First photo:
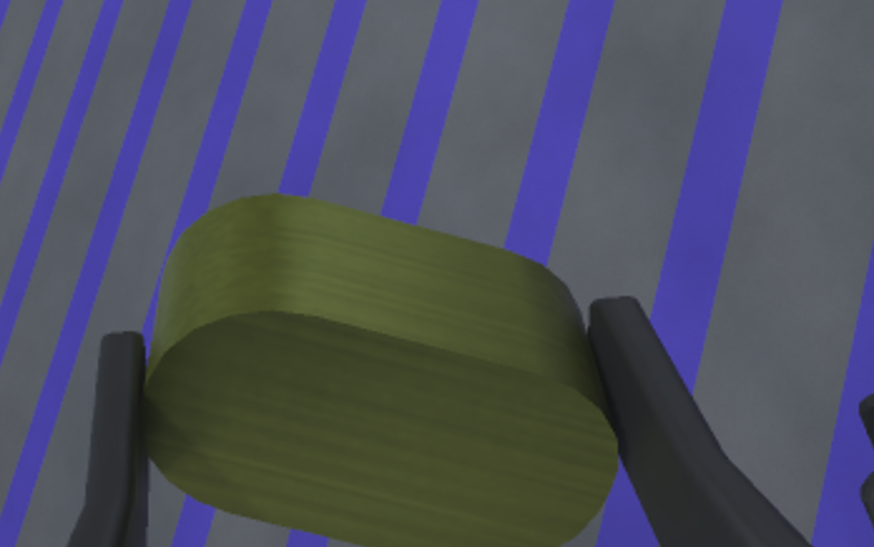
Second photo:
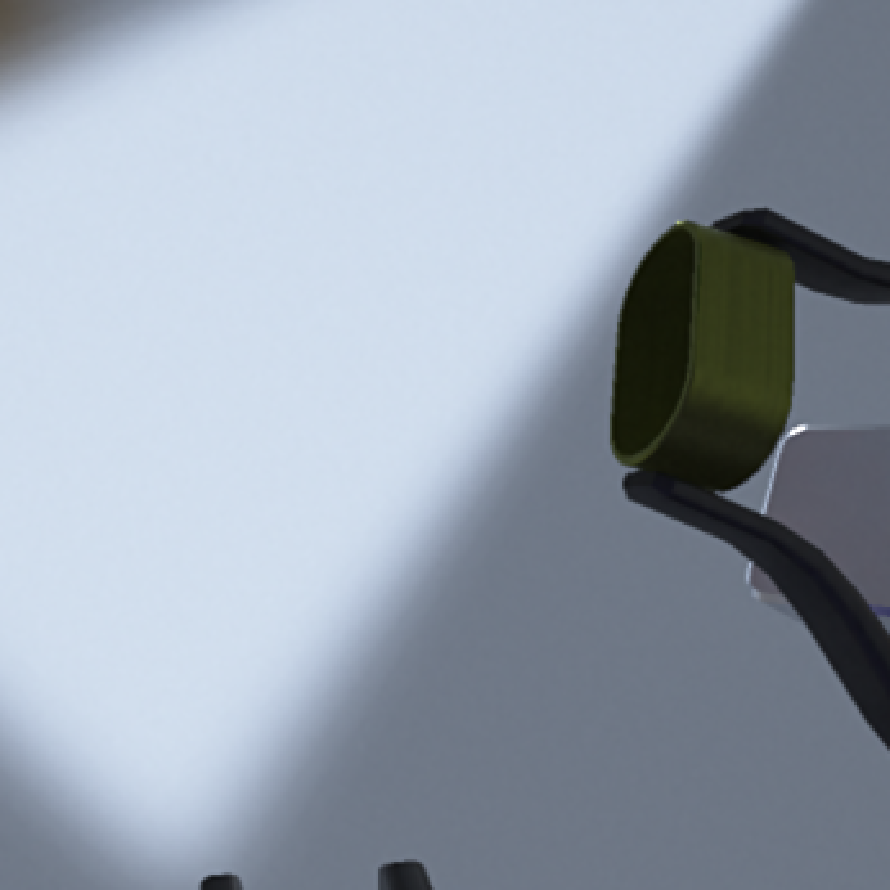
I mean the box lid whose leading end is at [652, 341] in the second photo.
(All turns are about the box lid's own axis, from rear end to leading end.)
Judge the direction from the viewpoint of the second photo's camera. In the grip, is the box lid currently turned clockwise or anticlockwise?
Anticlockwise

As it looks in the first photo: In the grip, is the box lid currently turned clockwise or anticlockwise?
Clockwise
